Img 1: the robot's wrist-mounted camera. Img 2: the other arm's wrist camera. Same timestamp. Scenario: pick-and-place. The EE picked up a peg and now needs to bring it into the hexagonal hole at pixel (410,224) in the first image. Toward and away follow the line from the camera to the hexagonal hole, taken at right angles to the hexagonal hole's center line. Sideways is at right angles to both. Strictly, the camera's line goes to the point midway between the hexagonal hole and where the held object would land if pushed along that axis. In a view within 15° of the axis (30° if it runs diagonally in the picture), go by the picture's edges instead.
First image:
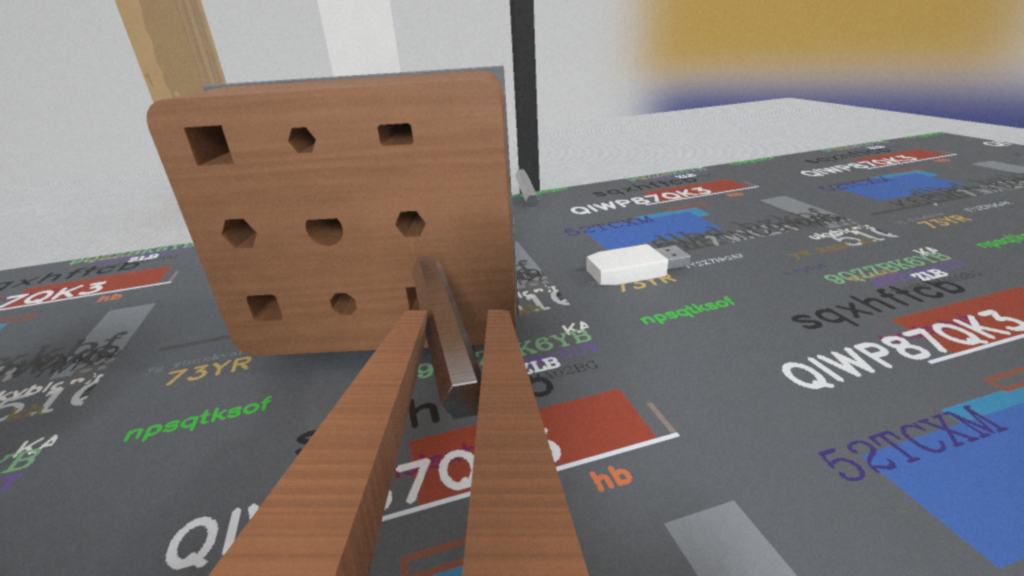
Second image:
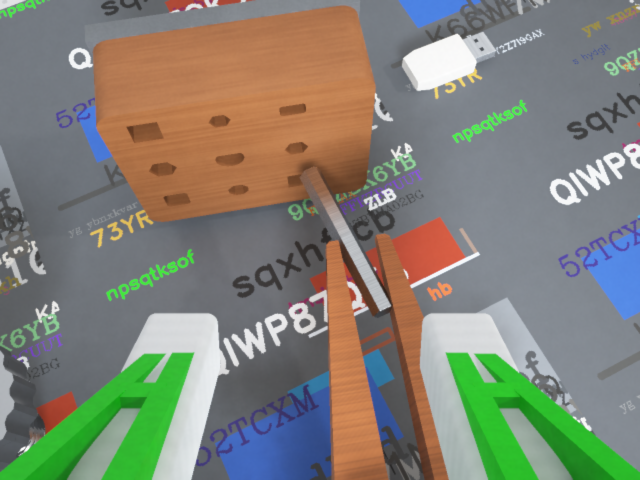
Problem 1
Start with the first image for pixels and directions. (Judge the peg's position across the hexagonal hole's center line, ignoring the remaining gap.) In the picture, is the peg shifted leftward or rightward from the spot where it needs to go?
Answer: It's shifted rightward.

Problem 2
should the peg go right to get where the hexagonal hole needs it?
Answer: no

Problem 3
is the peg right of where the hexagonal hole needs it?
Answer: yes

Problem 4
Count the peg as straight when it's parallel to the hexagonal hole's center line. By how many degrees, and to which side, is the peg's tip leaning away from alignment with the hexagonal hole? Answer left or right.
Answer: 13 degrees, left

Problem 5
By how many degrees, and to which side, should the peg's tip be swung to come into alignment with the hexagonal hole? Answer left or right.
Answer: 13 degrees, right

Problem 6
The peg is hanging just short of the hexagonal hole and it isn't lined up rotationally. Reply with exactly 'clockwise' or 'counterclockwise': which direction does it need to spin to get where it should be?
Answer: counterclockwise

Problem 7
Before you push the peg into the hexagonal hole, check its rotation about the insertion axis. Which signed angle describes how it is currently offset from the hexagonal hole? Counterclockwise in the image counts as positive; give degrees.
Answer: -3°

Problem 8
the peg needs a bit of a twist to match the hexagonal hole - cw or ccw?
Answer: ccw

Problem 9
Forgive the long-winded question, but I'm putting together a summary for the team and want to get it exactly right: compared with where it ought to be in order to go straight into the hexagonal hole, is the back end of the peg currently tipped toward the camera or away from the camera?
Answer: Toward

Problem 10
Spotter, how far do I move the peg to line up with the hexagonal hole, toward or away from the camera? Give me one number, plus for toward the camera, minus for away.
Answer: +8 mm
